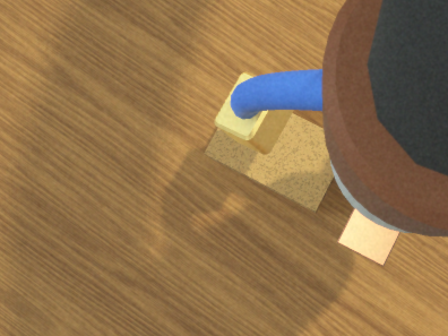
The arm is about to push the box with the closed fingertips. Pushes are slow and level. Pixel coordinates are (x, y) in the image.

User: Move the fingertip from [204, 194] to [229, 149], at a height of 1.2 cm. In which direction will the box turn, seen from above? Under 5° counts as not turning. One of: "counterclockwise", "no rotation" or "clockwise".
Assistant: clockwise
